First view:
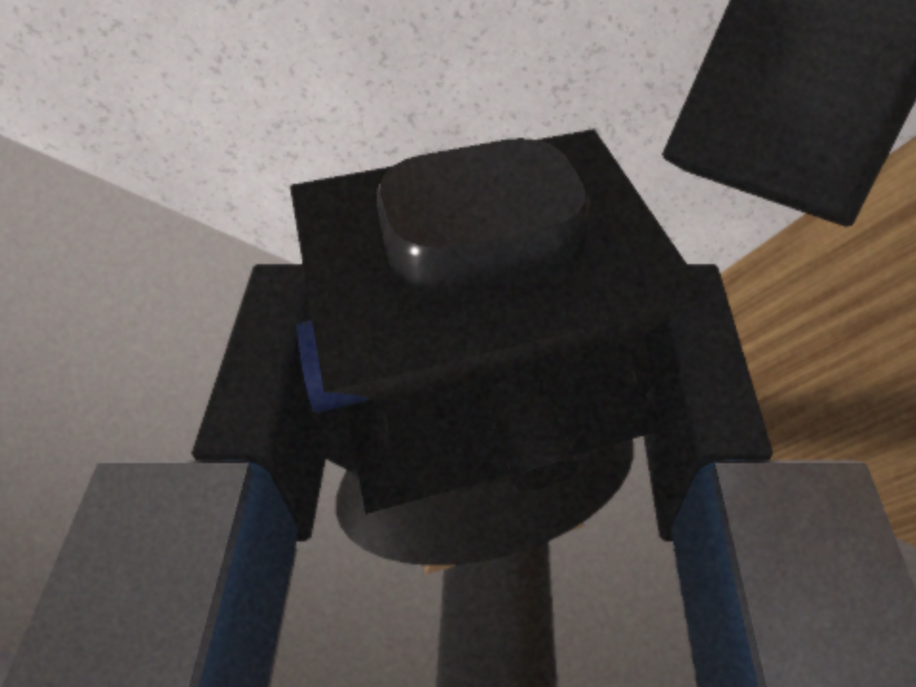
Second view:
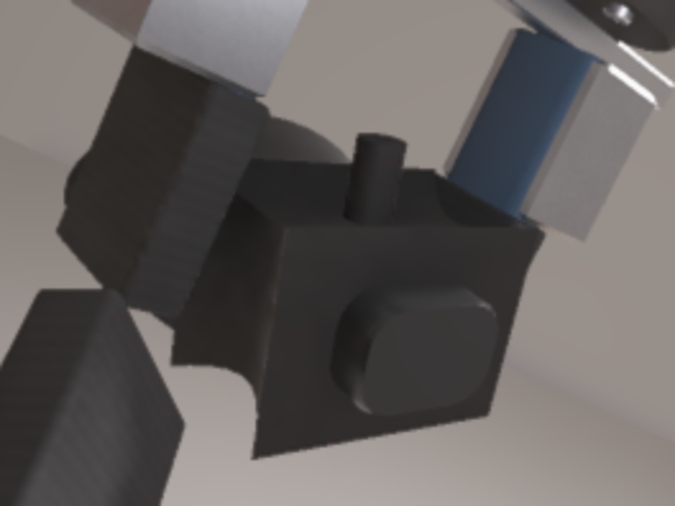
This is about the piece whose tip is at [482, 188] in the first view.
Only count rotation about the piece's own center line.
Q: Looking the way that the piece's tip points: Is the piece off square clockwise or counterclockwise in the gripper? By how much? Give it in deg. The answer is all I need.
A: 17 degrees clockwise
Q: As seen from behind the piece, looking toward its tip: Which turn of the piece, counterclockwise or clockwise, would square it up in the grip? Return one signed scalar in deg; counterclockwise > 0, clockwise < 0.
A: 17
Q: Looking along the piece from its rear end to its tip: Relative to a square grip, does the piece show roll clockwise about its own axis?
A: yes
